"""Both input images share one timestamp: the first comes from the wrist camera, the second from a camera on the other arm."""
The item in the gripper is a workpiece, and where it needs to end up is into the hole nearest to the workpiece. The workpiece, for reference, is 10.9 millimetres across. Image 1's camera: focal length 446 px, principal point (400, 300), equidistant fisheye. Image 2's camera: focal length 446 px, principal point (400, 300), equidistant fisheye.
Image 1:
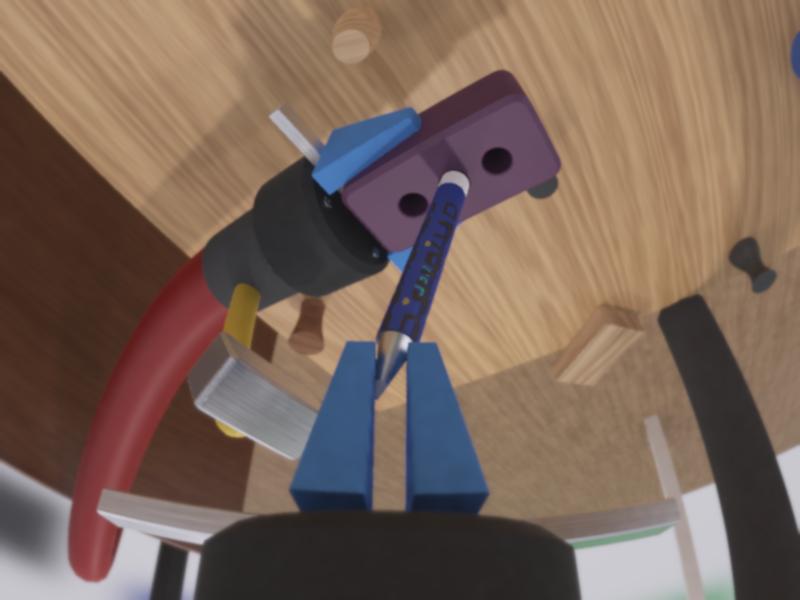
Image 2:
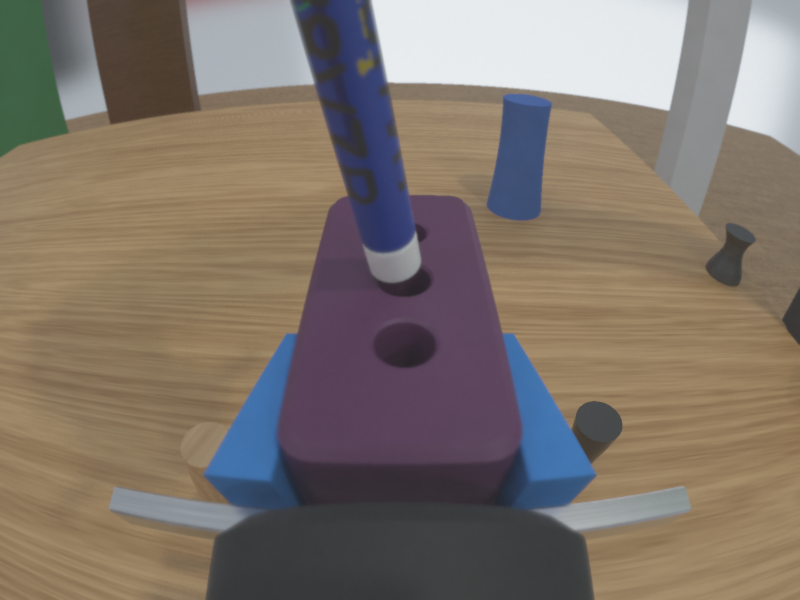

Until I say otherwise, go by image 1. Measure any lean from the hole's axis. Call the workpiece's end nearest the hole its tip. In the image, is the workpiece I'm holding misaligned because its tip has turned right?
Yes
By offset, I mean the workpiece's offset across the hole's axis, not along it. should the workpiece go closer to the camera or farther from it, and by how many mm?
farther from the camera, 2.1 mm
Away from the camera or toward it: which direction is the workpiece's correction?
Away from the camera.
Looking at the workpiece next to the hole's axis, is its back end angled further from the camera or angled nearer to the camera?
nearer
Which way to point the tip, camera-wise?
Toward the camera.
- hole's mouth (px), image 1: (454, 183)
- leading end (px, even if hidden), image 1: (455, 182)
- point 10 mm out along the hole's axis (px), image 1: (456, 197)
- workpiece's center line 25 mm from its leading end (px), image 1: (442, 218)
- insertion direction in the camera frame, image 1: [0.02, -0.73, 0.69]
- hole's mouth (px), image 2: (404, 277)
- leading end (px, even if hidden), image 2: (395, 265)
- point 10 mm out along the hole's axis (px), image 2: (404, 238)
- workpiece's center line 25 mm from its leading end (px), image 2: (373, 171)
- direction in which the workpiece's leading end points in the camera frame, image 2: [0.15, 0.60, 0.78]
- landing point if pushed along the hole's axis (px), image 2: (396, 274)
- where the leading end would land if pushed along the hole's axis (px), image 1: (454, 179)
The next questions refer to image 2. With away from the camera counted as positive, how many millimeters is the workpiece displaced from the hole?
1.2 mm
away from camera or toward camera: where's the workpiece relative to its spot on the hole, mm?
away from camera, 1.2 mm
